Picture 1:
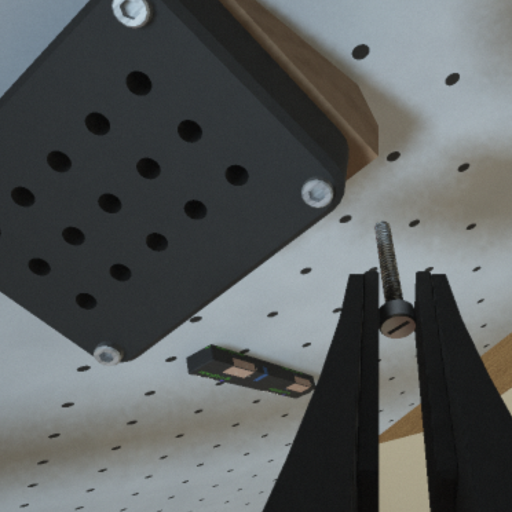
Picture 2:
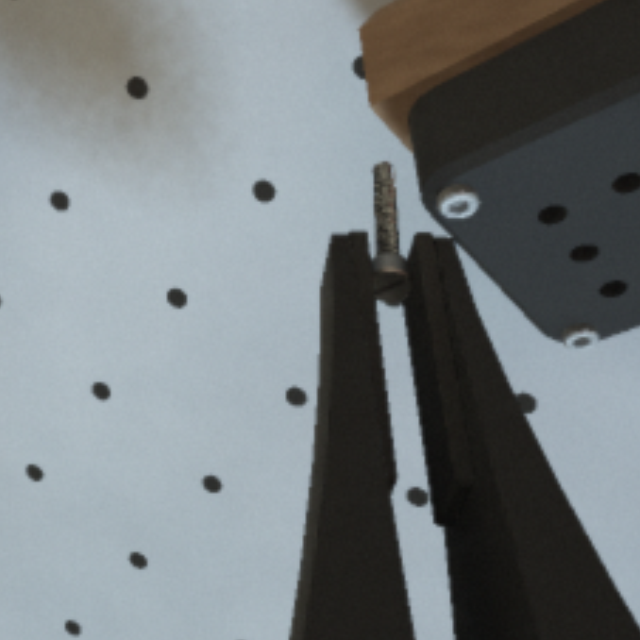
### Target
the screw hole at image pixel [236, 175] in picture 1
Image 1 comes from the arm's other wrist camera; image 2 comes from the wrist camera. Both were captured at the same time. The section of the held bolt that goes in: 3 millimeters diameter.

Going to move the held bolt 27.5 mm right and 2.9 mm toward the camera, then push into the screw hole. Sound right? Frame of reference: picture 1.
No. That move goes the wrong way. Tilt the held bolt's back end 8° left and 7° toward the camera, pivoting on its tip. Shift the held bolt 27.5 mm left and 2.9 mm toward the camera. Then push it straight in.

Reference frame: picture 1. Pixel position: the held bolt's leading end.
(382, 226)

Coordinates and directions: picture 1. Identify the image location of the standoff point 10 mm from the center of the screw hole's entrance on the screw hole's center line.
(222, 202)

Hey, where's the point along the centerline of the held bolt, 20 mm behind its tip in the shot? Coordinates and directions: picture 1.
(395, 311)

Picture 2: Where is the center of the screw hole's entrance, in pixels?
(552, 214)

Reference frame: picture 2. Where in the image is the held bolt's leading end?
(383, 169)

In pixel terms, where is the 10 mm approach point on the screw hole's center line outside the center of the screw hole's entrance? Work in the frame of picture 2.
(567, 270)

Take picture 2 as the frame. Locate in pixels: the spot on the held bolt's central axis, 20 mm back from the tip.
(388, 269)

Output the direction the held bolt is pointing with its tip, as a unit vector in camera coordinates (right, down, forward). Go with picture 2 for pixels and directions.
[0.12, -0.63, 0.76]

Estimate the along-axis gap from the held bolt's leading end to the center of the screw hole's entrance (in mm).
1.4 mm

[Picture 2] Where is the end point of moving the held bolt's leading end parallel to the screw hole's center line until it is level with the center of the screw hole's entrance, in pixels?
(382, 162)

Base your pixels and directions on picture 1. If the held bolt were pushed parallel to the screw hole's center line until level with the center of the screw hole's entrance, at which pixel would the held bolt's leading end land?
(382, 222)
